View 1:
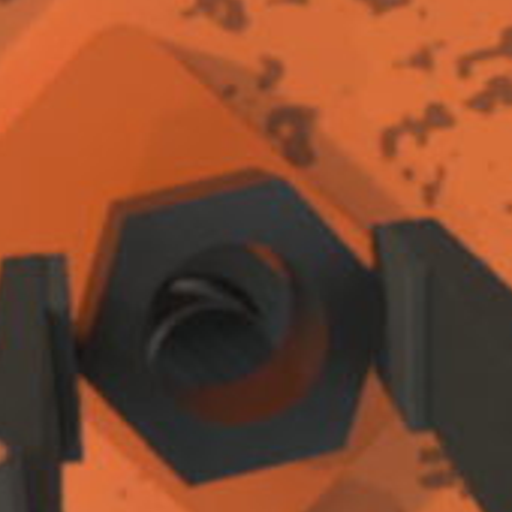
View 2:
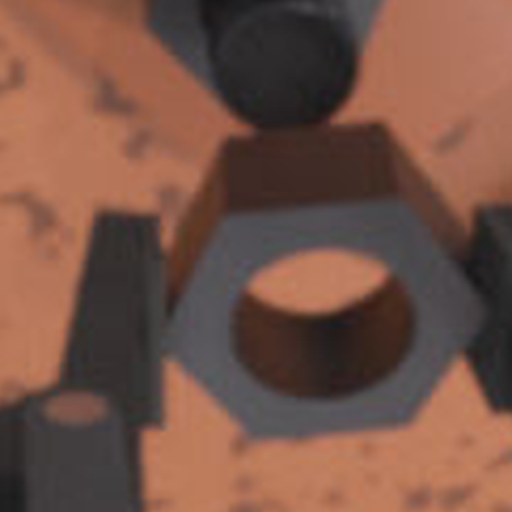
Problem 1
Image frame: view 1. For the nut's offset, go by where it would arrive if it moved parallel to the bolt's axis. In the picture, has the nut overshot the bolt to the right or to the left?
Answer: It has overshot to the left.
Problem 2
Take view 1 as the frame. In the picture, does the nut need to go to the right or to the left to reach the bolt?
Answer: It needs to go to the right.
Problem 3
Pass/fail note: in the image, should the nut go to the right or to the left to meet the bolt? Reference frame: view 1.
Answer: To the right
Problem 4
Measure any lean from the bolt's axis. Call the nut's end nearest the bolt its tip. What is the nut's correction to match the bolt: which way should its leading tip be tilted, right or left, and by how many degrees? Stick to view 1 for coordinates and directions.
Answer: Right, 4 degrees
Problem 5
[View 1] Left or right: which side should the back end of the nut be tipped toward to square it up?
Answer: Left
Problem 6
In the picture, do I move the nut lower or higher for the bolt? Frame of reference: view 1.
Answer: Move it lower in the picture.
